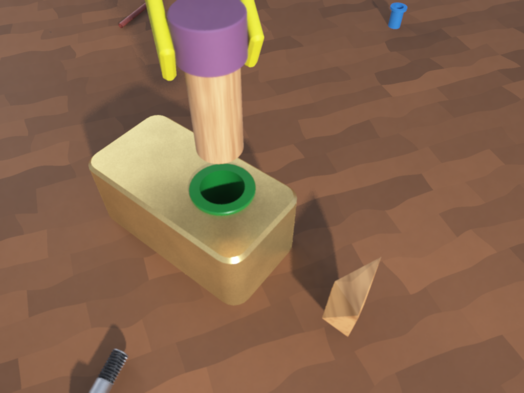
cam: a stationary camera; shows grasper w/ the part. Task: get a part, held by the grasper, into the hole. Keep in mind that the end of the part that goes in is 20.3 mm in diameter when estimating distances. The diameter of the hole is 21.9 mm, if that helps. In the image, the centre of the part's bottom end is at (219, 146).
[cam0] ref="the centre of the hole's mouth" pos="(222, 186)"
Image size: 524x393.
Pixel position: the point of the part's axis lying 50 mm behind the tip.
(209, 39)

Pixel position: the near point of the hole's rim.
(223, 204)

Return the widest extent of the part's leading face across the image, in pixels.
47 px

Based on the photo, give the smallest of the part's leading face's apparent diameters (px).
33 px

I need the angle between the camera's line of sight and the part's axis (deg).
46°

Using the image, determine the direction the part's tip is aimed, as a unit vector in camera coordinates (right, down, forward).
[-0.01, 0.64, 0.77]

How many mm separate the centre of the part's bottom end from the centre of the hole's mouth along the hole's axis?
29.4 mm

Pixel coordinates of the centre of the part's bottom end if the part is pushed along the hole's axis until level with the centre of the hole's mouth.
(223, 191)

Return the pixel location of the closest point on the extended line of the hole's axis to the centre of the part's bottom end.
(218, 142)

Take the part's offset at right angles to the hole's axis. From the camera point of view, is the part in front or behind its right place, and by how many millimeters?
In front, 3.0 mm

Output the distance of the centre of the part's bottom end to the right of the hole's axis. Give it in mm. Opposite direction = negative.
+0.5

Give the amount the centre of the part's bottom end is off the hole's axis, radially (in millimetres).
3.0 mm
